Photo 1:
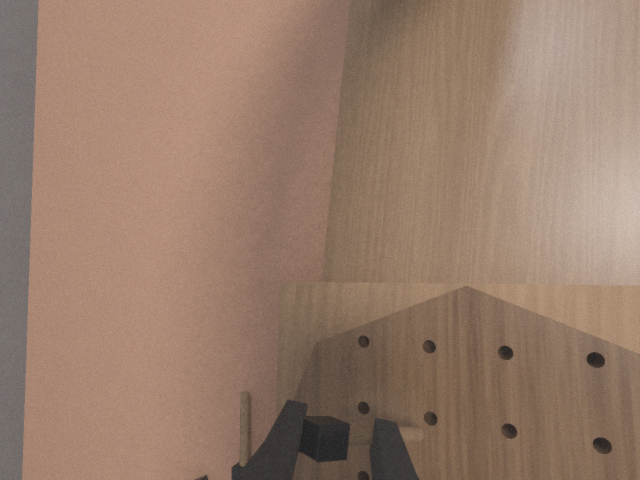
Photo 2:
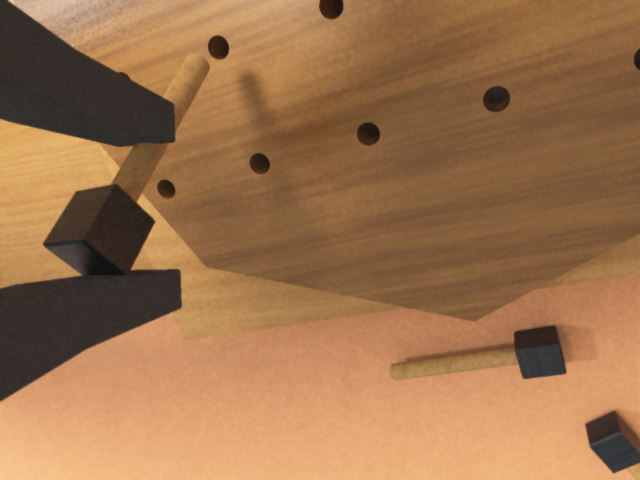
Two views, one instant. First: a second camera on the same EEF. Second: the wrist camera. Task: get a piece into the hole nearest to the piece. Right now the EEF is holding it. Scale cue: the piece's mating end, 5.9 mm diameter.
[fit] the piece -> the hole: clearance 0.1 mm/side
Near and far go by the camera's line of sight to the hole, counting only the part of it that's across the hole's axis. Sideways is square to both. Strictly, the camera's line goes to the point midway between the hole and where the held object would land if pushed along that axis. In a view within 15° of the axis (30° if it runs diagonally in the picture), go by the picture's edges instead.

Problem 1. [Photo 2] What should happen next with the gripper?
Tilt the piece's tail end 31 degrees toward the top of the picture and 7 degrees to the near side, pivoting on its tip. Shift the piece 2 mm toward the top of the picture and 2 mm to the far side. Then slide it straight in.

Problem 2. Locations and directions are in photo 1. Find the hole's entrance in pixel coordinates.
(430, 418)

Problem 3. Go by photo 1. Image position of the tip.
(419, 433)

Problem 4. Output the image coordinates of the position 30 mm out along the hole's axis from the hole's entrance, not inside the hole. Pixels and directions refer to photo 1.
(420, 444)

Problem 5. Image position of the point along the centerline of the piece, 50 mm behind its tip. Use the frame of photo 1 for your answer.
(324, 437)

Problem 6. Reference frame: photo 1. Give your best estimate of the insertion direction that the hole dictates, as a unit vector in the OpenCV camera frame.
[0.41, 0.12, 0.90]

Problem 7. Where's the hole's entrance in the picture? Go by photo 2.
(218, 47)

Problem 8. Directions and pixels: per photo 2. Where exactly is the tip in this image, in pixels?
(199, 61)

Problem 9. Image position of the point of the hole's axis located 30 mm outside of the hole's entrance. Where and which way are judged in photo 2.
(156, 57)

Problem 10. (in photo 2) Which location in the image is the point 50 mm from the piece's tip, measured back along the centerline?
(101, 231)

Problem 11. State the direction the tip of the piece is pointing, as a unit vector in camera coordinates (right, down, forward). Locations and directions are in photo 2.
[0.24, -0.81, 0.54]

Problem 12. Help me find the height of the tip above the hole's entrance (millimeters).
16 mm

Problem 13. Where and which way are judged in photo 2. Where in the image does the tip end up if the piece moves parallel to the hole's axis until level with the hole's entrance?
(227, 56)

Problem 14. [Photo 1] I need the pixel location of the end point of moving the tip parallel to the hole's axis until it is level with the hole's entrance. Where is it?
(424, 421)

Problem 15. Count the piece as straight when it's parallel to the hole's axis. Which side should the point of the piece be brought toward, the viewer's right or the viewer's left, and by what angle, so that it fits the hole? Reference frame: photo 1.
The viewer's left, 32°

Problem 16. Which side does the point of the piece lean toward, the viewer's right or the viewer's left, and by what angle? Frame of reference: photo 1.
The viewer's right, 32°
